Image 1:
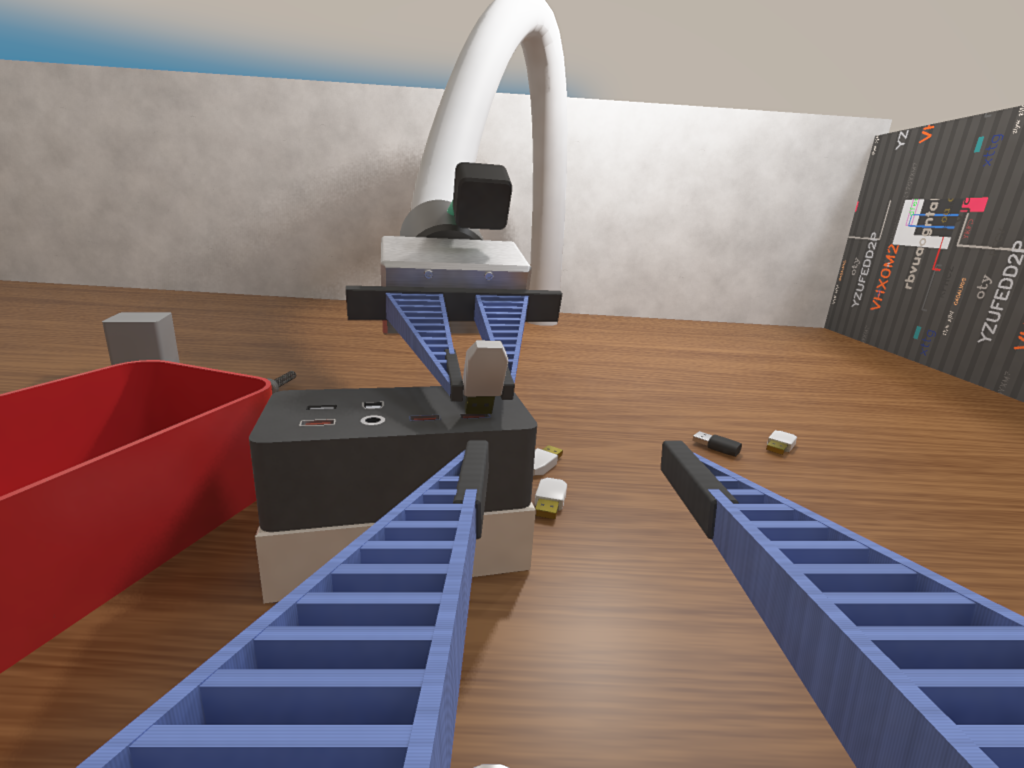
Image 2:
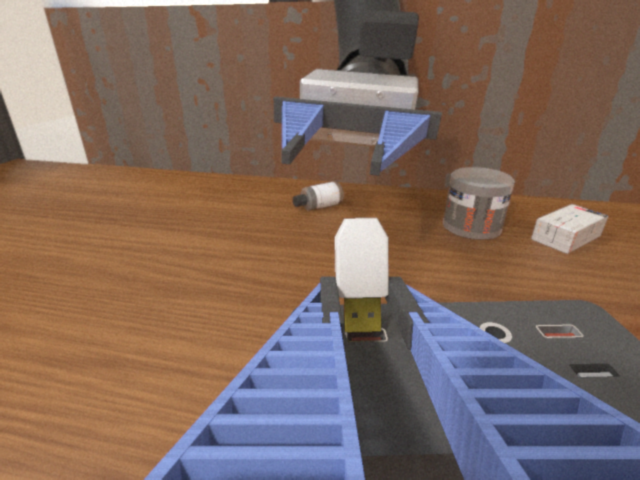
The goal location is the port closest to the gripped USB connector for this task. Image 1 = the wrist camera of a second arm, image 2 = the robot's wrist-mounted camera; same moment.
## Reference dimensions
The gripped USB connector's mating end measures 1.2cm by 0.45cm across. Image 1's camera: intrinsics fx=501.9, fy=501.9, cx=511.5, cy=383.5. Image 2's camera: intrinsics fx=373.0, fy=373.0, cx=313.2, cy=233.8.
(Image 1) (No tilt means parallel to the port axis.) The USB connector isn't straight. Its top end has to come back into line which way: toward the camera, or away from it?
away

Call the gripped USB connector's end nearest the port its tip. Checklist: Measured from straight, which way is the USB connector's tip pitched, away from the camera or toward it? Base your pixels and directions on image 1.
The tip is pitched 21° away from the camera.

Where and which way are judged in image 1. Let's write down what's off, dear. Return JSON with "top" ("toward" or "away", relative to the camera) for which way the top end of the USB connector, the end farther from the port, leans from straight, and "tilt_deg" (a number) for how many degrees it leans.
{"top": "toward", "tilt_deg": 21}

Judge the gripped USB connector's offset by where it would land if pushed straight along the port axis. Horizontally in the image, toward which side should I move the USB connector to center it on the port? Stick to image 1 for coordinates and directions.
The left.

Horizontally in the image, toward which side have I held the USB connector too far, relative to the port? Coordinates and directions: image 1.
The right.

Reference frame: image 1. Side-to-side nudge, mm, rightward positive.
-1.4 mm

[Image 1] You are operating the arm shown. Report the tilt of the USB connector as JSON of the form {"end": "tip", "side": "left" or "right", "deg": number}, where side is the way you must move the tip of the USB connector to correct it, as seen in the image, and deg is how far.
{"end": "tip", "side": "right", "deg": 5}

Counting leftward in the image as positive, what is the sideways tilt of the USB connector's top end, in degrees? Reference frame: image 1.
-5°
